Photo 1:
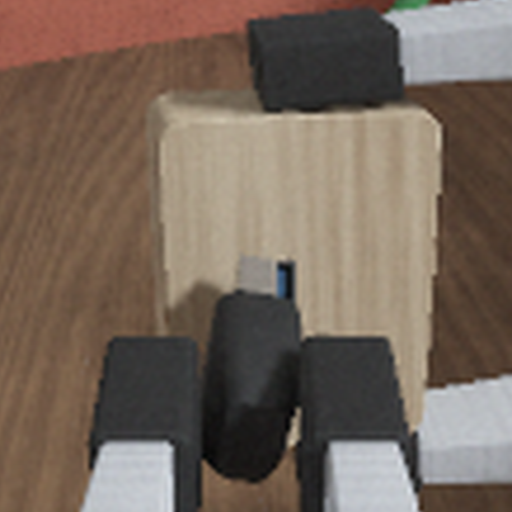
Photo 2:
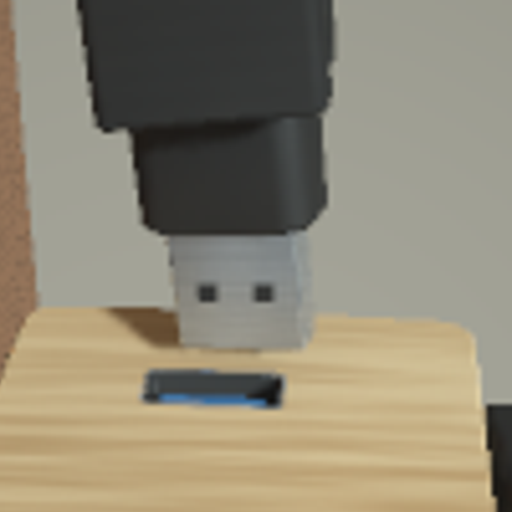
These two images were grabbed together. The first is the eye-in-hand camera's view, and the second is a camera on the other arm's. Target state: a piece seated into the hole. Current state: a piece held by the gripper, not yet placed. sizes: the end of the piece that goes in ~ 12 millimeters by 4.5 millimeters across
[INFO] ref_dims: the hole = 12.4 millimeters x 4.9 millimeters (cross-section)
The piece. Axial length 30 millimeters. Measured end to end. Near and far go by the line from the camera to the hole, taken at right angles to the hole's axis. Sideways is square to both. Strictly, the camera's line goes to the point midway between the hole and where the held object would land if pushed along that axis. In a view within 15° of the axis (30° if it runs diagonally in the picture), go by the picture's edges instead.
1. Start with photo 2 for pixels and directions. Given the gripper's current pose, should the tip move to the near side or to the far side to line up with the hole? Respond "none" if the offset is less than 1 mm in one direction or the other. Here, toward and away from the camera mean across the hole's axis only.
Near side

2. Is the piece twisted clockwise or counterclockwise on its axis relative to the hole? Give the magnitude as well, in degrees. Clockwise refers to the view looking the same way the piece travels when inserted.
11° clockwise

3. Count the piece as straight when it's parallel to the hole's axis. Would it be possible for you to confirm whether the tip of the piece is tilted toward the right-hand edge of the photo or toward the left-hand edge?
It is tilted toward the right-hand edge.

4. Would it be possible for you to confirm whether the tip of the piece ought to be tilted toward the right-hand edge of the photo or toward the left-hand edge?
It ought to be tilted toward the left-hand edge.

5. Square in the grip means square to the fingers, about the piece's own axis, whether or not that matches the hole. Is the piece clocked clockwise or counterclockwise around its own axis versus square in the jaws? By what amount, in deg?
11° clockwise

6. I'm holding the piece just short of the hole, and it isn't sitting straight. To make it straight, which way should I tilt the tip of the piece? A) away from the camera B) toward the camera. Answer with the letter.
A

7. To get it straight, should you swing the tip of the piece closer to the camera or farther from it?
farther
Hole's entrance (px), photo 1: [274, 309]
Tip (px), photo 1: [248, 299]
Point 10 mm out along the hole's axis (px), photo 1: [289, 342]
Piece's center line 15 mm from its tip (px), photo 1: [249, 365]
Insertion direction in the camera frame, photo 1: [-0.15, -0.55, 0.82]
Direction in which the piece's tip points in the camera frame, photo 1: [0.02, -0.65, 0.76]
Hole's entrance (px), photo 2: [213, 388]
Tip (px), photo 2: [248, 340]
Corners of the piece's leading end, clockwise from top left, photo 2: [195, 329], [316, 332], [305, 352], [180, 348]
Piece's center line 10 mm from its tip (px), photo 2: [237, 239]
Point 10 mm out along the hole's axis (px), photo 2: [210, 295]
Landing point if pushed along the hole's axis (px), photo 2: [248, 366]
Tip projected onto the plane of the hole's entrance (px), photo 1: [244, 289]
